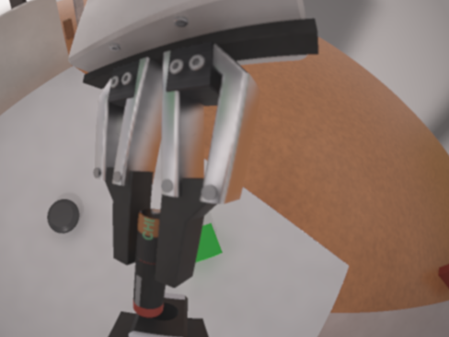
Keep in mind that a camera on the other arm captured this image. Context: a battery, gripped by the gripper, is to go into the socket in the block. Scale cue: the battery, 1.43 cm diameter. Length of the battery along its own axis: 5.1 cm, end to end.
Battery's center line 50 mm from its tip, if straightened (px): [153, 210]
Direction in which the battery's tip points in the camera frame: [-0.13, 0.99, 0.02]
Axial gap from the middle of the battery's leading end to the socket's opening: 3.0 mm

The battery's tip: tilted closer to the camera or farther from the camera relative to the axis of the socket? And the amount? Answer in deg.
Farther, 4 degrees
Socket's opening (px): [162, 311]

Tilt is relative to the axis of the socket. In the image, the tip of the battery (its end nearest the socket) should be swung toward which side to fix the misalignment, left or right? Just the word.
right

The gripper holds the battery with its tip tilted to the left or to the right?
The tip is tilted to the left.
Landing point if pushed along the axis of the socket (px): [147, 312]
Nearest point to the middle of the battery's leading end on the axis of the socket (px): [163, 306]
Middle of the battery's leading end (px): [147, 307]
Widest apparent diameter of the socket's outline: 32 px
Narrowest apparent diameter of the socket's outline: 18 px
